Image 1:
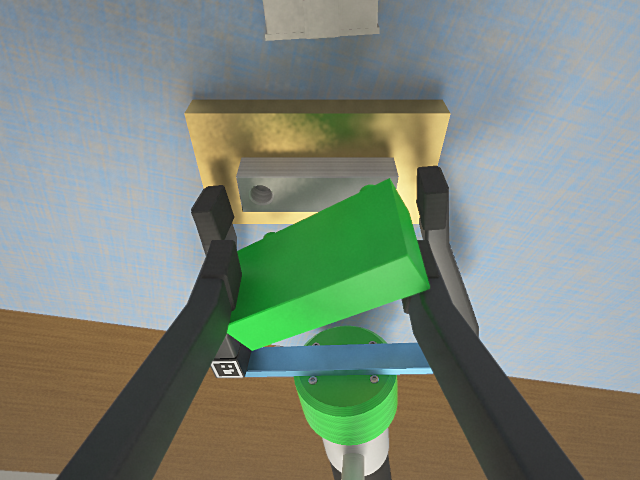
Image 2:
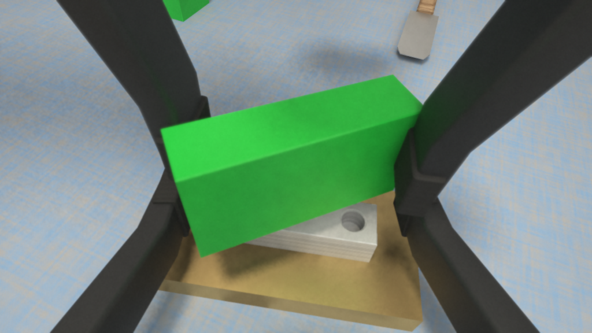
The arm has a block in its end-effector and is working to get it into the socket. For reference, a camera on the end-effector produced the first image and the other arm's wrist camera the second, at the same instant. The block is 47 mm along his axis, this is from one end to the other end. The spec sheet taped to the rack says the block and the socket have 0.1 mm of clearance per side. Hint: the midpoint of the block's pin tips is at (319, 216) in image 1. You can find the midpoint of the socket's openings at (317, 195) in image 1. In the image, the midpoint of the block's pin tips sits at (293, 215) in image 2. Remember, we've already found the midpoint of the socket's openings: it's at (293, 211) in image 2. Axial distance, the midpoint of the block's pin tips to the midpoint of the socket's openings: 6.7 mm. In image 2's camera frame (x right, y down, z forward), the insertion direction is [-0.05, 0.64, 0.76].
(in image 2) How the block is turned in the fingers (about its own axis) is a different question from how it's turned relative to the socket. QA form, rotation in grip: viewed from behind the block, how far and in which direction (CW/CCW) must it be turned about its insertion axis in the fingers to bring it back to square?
31.6° CW
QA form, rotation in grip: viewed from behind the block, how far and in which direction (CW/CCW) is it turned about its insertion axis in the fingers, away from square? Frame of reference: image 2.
31.6° CCW
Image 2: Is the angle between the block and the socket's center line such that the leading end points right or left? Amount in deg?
0.0°
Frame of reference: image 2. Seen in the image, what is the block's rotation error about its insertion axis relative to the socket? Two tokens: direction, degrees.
anticlockwise 31.6
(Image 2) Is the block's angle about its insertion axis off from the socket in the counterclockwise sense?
Yes.
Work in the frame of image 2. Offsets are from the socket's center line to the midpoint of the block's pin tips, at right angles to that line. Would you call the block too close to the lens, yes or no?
Yes
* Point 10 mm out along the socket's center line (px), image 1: (317, 210)
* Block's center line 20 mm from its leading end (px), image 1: (318, 250)
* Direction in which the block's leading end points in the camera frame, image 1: [0.00, -0.69, 0.73]
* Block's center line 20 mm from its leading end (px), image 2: (296, 181)
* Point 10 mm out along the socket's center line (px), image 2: (294, 196)
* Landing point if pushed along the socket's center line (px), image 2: (292, 224)
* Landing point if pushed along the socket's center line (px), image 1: (319, 206)
